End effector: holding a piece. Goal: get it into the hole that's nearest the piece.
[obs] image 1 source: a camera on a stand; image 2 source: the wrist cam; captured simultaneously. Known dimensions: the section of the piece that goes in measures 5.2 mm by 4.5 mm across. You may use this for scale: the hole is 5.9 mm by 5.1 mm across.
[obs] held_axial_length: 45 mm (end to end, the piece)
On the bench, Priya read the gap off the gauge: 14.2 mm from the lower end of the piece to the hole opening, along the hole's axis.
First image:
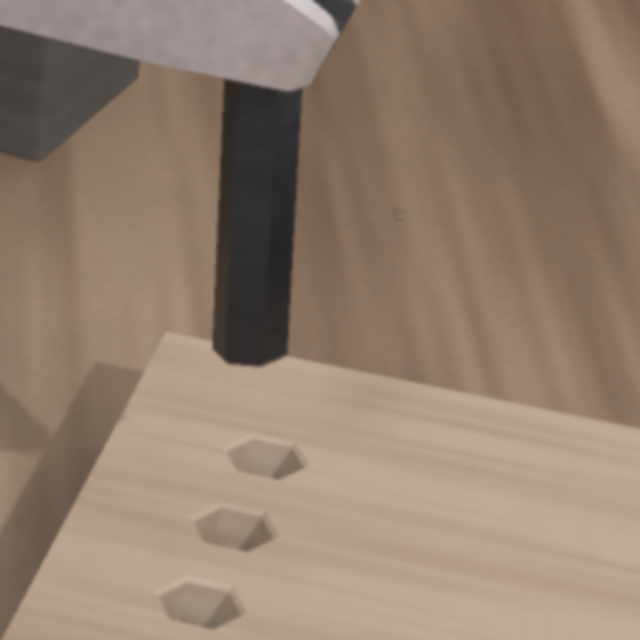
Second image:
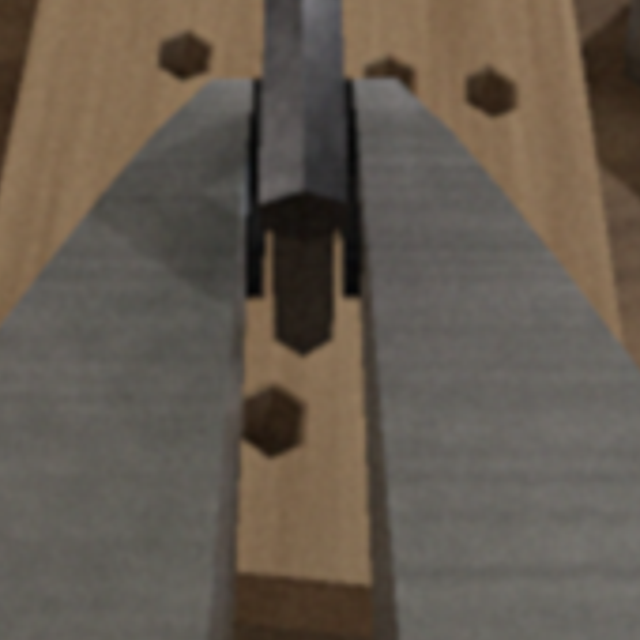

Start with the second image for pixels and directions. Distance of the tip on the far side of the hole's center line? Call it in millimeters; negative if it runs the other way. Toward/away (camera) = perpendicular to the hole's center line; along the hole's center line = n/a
0

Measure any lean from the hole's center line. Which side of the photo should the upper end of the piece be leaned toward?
The right.

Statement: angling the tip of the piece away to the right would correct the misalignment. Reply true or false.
false

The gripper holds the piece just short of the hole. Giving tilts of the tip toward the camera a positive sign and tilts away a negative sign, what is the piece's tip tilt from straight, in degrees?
-8°

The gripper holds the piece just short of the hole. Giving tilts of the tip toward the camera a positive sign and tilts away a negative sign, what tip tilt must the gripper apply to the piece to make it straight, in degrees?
+8°

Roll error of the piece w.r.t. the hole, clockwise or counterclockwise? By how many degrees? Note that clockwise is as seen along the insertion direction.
Counterclockwise, 2°

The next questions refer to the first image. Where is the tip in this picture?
x=249, y=356

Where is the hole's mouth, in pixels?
x=233, y=526

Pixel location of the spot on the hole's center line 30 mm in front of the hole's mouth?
x=289, y=146

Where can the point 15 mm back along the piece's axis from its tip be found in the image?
x=259, y=144

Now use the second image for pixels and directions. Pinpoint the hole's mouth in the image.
x=272, y=420

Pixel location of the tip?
x=303, y=324

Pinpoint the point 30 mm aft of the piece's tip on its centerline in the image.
x=303, y=96

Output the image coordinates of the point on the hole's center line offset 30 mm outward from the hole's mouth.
x=330, y=184

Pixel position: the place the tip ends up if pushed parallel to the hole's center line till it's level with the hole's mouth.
x=277, y=428

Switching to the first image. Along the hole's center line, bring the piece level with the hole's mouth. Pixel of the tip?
x=224, y=527

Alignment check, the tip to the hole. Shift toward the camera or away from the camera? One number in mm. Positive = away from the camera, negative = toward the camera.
0

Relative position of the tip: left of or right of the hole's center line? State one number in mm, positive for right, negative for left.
-1

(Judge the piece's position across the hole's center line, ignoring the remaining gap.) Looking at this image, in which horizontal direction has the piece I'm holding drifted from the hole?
To the left.
